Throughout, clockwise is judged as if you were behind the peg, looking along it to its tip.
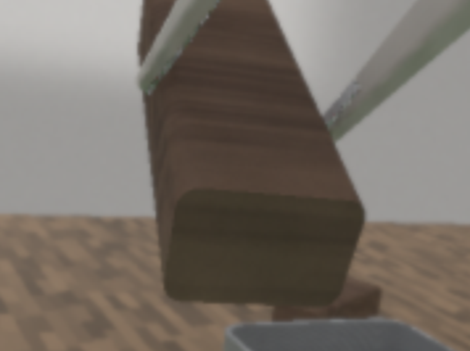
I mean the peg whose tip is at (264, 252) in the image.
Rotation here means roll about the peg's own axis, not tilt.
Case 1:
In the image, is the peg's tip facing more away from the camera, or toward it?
toward

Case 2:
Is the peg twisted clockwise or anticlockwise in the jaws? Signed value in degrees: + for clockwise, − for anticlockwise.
+28
